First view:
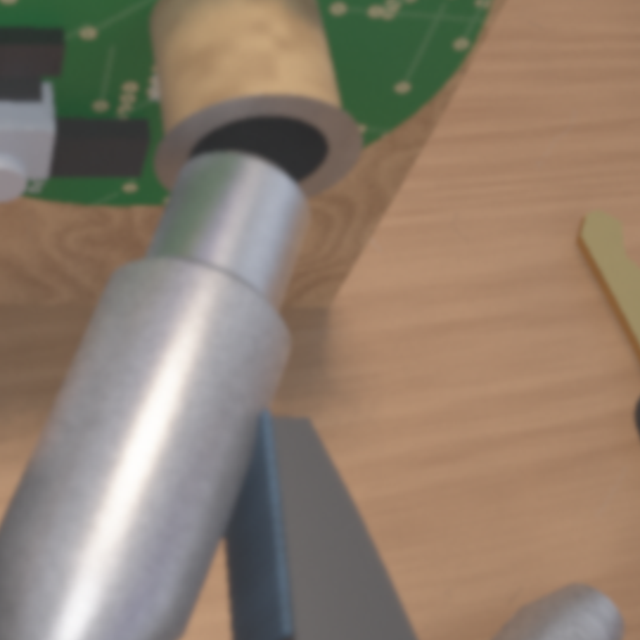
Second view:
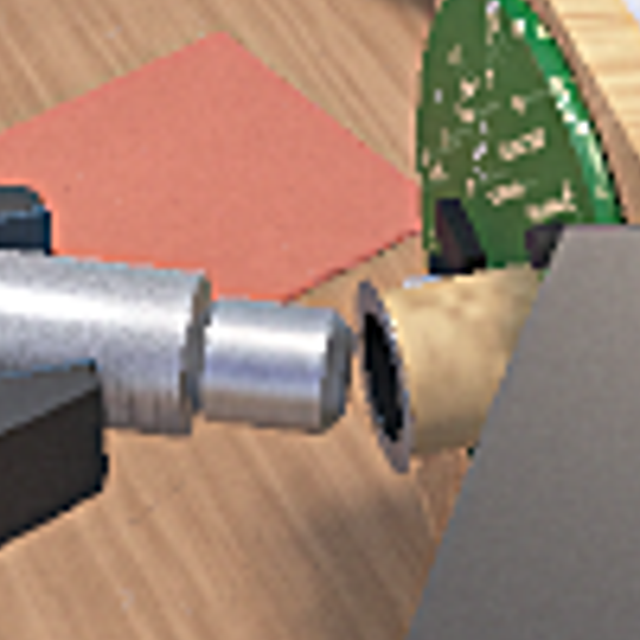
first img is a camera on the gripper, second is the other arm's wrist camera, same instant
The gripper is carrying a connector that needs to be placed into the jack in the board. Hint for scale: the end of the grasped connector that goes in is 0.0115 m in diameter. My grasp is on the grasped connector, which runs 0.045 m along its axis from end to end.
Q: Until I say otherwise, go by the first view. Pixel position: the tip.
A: (249, 184)

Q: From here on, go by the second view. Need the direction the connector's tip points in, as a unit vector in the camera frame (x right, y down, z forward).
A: [0.99, 0.12, -0.10]

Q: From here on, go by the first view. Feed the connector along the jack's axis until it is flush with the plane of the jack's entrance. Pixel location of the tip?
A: (245, 155)

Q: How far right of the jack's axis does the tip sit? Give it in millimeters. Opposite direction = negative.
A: -1.1

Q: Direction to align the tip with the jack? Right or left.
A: right

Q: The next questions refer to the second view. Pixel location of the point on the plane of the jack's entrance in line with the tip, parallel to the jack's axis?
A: (378, 368)

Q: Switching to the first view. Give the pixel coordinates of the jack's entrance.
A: (258, 155)

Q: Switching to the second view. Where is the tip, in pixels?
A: (347, 374)

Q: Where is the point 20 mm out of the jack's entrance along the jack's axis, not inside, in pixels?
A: (166, 419)

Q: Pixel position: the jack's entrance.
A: (382, 377)

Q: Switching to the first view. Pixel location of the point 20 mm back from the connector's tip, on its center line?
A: (172, 383)
